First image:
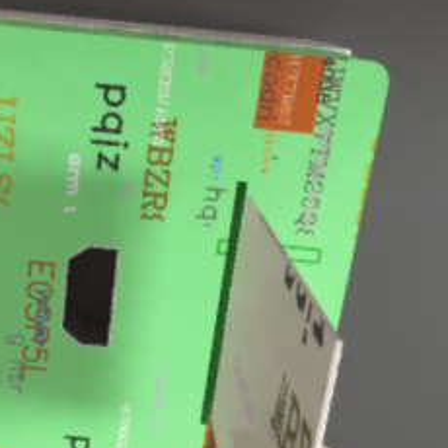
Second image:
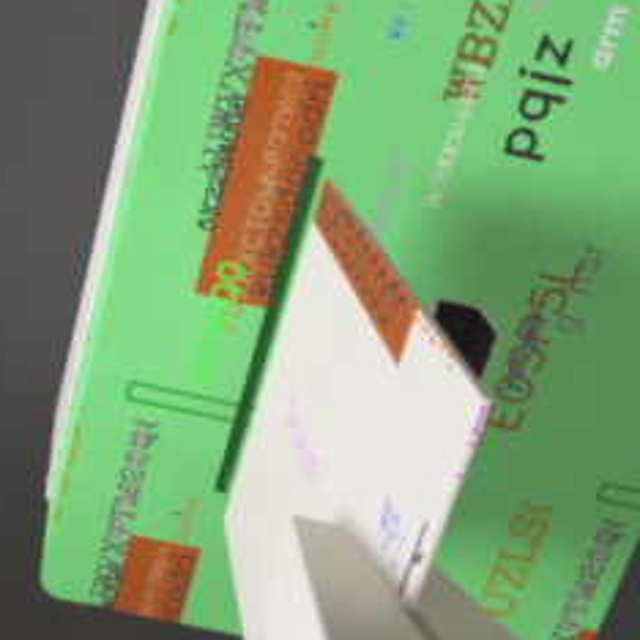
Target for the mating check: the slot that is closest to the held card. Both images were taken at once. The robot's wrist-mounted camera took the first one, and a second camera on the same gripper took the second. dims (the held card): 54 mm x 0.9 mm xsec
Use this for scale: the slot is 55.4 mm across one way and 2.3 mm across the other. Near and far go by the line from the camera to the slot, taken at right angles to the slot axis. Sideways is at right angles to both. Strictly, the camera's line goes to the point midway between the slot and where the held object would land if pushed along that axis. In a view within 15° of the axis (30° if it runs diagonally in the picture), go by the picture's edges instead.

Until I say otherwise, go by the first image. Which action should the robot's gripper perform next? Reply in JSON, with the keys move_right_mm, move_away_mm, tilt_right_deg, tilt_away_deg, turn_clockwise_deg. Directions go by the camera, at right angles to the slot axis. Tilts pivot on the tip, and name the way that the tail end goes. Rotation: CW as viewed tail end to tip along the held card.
{"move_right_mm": 0.1, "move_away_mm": 0.1, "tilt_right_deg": 0, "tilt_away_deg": 1, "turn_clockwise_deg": 0}
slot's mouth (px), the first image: (222, 309)
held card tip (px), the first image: (227, 326)
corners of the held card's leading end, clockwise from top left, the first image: (245, 202), (249, 202), (211, 438), (207, 438)
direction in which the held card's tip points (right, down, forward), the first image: [0.05, -0.40, 0.92]
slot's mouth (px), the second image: (266, 333)
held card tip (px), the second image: (274, 358)
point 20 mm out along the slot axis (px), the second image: (280, 377)
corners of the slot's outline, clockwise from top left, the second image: (309, 155), (325, 158), (227, 493), (213, 490)
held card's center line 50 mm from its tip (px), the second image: (323, 505)
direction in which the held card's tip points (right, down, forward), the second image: [0.03, -0.42, 0.91]
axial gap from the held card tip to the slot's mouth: 11.7 mm
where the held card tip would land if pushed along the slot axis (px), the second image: (266, 334)
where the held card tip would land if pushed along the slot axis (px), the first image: (222, 309)
